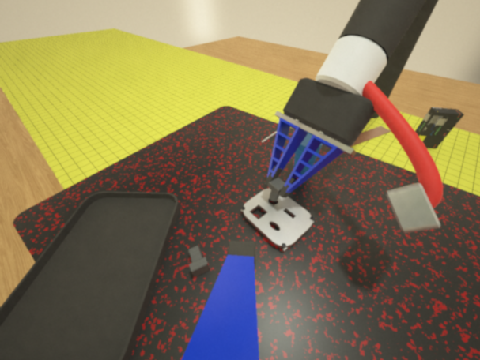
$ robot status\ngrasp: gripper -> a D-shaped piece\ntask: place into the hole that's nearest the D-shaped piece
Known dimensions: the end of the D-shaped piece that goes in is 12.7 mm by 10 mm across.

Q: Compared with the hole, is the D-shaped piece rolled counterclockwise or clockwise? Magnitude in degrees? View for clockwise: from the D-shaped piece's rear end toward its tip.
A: Unclear from this view: probably between 23° clockwise and 10° counterclockwise. A closer look or another angle would help.
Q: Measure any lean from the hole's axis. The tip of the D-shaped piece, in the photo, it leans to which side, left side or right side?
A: left
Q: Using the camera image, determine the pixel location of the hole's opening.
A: x=273, y=200
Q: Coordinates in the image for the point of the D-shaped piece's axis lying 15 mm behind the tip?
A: x=276, y=190
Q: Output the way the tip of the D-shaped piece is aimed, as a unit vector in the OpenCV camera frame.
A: [-0.15, 0.71, 0.69]
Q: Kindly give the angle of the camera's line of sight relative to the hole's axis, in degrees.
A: 39
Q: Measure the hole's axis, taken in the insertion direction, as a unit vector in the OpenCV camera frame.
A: [-0.01, 0.70, 0.71]
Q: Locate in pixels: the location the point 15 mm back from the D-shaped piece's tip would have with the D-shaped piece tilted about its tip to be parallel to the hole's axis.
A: x=274, y=190
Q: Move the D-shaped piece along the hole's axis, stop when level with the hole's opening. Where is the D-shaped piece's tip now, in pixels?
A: x=273, y=200
